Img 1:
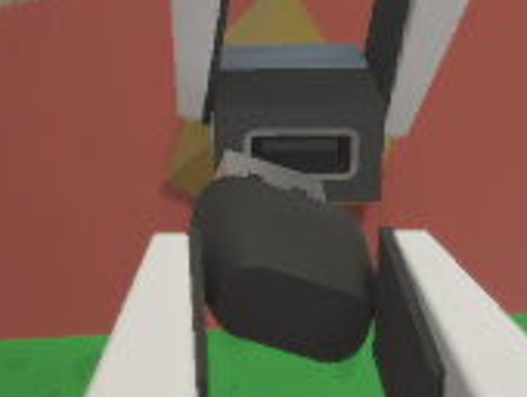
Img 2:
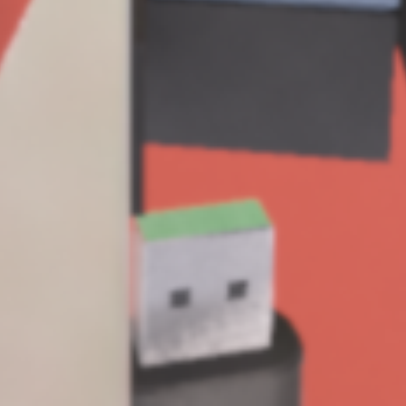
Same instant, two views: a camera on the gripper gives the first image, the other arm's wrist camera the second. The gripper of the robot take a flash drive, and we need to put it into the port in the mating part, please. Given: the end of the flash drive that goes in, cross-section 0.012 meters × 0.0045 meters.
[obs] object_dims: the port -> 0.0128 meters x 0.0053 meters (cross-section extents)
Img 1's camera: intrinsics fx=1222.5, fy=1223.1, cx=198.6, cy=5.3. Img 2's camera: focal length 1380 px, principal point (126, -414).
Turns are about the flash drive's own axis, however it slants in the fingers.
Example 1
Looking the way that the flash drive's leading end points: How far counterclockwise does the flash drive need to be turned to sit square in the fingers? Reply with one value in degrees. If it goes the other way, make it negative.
19.8
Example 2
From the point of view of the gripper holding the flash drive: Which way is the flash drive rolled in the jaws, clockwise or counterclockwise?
Clockwise
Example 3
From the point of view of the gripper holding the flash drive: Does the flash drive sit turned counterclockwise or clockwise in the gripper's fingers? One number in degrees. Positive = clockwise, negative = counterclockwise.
19.8
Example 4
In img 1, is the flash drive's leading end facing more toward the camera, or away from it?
Away
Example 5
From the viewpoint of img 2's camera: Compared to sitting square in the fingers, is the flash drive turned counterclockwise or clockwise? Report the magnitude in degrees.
Counterclockwise, 19.8 degrees
